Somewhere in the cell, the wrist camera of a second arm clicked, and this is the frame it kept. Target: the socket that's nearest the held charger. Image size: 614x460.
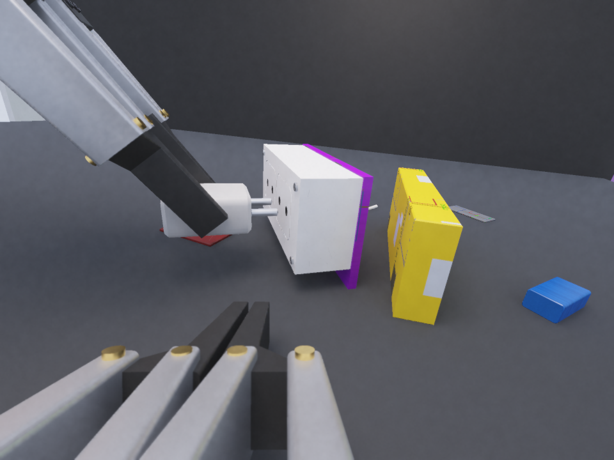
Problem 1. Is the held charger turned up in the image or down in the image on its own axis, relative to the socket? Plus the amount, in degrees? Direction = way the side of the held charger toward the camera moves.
0°
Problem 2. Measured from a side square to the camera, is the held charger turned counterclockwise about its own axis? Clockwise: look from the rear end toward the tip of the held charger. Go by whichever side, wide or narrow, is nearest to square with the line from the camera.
No
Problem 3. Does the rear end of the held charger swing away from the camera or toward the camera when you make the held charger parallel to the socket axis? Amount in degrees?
0°
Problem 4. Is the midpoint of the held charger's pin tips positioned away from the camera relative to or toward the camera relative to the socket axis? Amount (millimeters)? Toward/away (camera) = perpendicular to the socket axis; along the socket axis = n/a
Unclear from this view: probably between 1 mm toward and 11 mm away. A closer look or another angle would help.
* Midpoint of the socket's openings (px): (282, 205)
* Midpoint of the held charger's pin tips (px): (274, 206)
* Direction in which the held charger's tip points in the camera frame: [0.96, -0.05, 0.29]
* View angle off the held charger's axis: 79°
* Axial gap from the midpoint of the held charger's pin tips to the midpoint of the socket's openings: 4 mm
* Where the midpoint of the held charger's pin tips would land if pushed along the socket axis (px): (281, 206)
